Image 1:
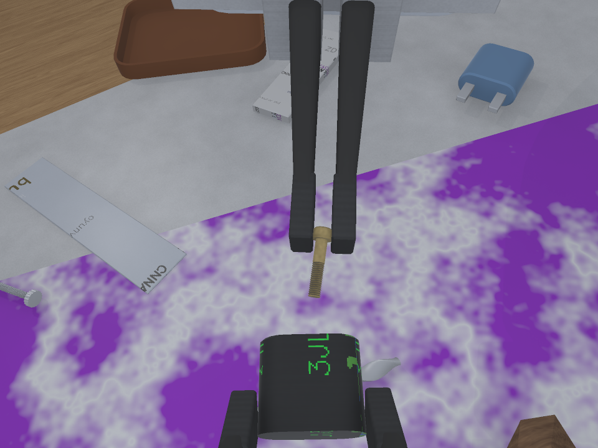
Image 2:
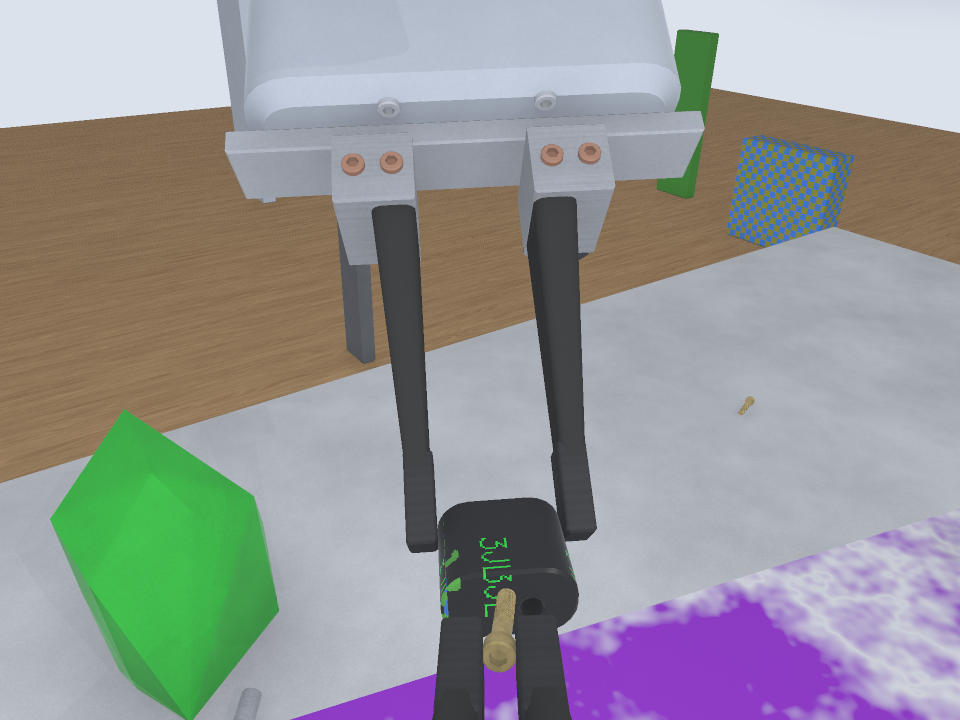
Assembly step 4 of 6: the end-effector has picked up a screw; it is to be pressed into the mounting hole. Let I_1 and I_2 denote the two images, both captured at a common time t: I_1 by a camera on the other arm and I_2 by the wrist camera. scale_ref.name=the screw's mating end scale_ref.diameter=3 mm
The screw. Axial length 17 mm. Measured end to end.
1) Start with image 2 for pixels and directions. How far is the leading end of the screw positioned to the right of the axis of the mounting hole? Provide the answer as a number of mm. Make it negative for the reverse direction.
-3.8

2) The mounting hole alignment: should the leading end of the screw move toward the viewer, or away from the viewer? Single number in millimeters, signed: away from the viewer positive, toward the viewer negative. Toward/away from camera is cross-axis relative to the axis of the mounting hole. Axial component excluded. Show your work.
Image 2: tip at [506, 596], mounting hole at [532, 608]
Image 1: tip at [313, 296], mounting hole at [294, 344]
Let g be the gap along the axis, d the offset away from image 2's camera, and s the offset to the right in image 2
s ≈ -3.8 mm
In image 2 it looks -2.5 mm out along the axis: 0.69 g + 0.72 d + 0.01 s = -2.5
In image 1 it looks 10.6 mm out along the axis: 0.96 g - 0.29 d + 0.03 s = 10.6
Solving: g = 7.9 mm, d = -10.9 mm
Answer: 10.9

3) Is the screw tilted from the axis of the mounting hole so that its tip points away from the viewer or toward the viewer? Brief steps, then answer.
Tip at [506, 596]
10 mm back along its center line: [502, 631]
If it were straight, that would be at [514, 645]
The difference has a component of 13.9 px toward the viewer
At about 5.22 px/mm, that's 13.9 / 5.22 = 2.7 mm
Its back end leans asin(2.7 / 10) = 16° that way, so its tip points away from the viewer
Answer: Away

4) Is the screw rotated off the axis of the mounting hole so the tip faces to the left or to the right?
Right

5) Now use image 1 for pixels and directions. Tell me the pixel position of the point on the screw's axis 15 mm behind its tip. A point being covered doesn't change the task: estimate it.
[322, 235]

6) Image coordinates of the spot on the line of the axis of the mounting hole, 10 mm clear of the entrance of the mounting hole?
[293, 305]

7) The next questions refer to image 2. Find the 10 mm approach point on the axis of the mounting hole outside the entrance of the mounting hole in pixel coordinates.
[540, 653]

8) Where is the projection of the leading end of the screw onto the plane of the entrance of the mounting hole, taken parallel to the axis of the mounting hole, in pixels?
[501, 562]

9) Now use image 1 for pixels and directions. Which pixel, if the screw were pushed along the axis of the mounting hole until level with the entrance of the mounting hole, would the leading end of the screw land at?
[315, 329]

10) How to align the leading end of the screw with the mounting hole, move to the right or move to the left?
Left
